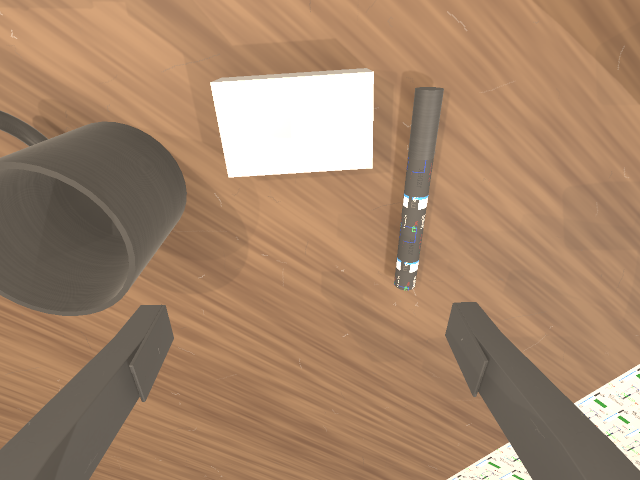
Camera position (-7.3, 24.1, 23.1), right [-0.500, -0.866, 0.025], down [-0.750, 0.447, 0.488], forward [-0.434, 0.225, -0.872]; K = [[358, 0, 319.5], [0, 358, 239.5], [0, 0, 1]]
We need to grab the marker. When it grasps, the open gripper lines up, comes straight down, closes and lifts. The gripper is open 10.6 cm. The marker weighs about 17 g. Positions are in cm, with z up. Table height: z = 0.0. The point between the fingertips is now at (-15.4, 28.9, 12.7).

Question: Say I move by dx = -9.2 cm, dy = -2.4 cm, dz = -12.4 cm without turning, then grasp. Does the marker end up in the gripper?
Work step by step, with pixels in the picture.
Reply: Open fingertips: (328, 276) and (464, 275)
Their height above the table: 0.3 cm
Way in: clear.
The fingers overlap it by 1.3 cm from their tips.
Width at the pads: 1.6 cm
Once gripped, the pads press on it head-on.
Weight: about 17 g
Center of mass: (415, 199), 6.6 cm horizontally from the middle of where it's gripped
The pads can hold that.
Answer: Yes

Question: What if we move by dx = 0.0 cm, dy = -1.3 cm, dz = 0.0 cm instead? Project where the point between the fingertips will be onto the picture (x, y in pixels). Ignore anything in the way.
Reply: (340, 306)

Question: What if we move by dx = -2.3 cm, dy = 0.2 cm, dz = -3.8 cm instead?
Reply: (329, 299)

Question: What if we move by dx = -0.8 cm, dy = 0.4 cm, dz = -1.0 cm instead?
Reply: (312, 320)

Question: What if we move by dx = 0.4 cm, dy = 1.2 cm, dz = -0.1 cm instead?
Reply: (280, 324)

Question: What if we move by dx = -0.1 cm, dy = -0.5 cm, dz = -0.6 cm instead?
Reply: (323, 306)

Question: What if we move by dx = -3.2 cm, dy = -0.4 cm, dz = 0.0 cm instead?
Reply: (358, 366)

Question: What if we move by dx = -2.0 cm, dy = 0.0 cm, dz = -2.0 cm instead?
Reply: (332, 317)

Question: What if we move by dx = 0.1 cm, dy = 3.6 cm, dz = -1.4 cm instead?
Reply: (238, 329)
